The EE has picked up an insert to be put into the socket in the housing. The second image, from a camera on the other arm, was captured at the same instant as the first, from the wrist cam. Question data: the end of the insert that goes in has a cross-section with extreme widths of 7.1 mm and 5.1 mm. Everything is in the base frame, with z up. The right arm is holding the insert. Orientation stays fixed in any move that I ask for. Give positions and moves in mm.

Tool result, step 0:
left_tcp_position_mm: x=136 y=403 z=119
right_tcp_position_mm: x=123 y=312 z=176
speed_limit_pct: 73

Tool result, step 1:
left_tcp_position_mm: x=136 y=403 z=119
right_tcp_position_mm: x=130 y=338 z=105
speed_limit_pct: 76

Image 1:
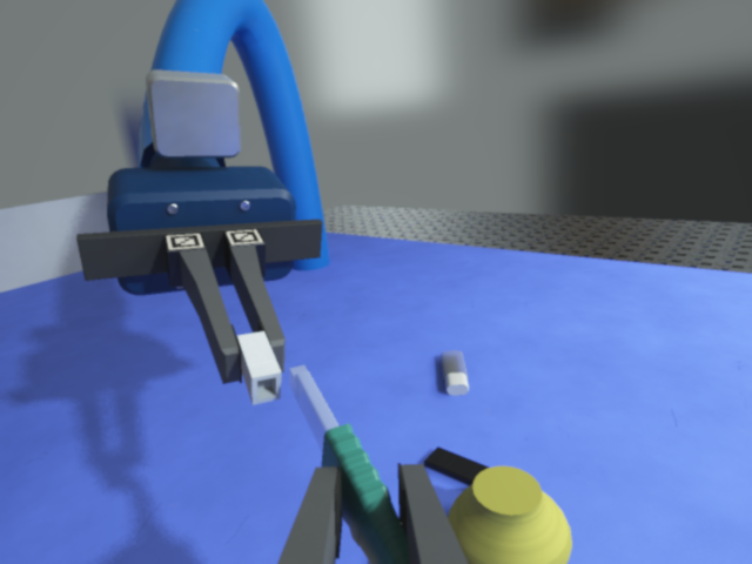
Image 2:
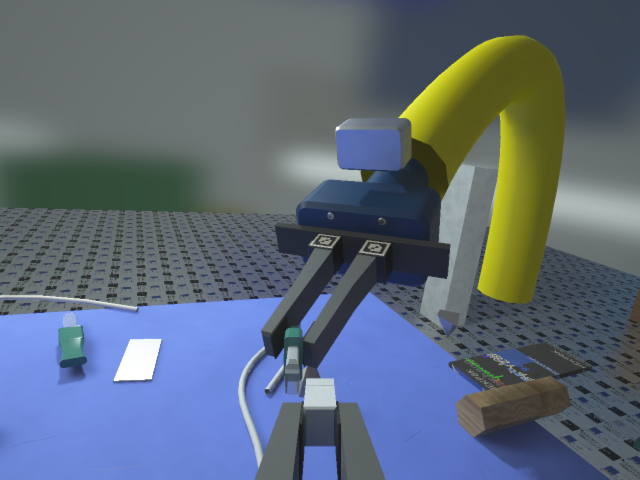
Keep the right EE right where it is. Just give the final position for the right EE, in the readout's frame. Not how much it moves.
x=130 y=338 z=105
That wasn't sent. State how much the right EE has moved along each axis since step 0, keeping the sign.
x=7 y=26 z=-71
